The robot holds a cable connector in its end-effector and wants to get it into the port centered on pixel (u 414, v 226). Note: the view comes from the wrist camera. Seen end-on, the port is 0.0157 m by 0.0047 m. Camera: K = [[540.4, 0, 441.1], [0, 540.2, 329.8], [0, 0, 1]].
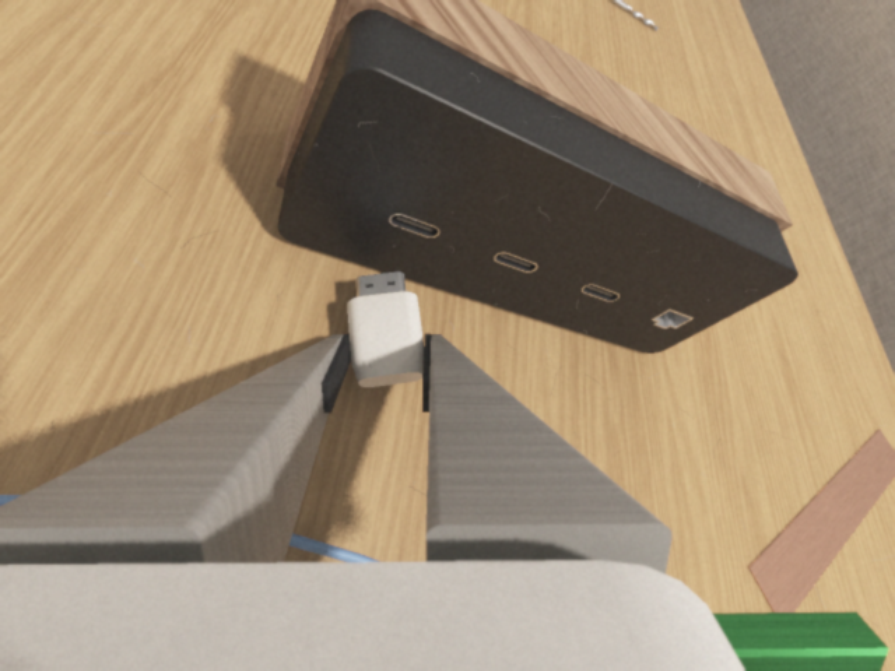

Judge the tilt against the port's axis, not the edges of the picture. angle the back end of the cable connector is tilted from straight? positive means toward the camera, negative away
-4°
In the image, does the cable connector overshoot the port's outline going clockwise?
No.
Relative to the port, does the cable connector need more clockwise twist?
Yes.
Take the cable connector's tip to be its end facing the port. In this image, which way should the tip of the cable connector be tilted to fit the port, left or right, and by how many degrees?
Right, 8 degrees
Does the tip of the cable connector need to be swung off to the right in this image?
Yes.
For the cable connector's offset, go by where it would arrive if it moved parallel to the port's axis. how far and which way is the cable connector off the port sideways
10.2 mm left
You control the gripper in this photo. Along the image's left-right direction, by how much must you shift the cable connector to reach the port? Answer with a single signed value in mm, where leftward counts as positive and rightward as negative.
-10.2 mm
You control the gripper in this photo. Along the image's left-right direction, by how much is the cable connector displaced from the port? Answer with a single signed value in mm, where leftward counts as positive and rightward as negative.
+10.2 mm
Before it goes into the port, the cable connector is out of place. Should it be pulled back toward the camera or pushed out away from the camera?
Pulled back
